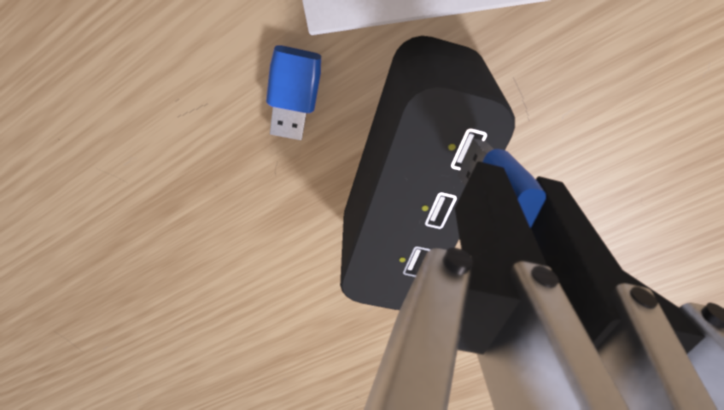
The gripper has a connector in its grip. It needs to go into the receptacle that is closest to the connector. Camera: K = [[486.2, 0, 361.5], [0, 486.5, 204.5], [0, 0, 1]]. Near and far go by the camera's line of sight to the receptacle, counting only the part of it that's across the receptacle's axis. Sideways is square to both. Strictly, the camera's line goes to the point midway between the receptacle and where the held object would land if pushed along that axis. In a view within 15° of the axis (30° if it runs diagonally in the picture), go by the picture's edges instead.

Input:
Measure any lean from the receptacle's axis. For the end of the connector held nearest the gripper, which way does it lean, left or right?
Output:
right

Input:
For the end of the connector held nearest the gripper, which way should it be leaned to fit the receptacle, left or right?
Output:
left

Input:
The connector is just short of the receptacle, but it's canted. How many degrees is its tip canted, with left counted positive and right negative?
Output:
+11.4°
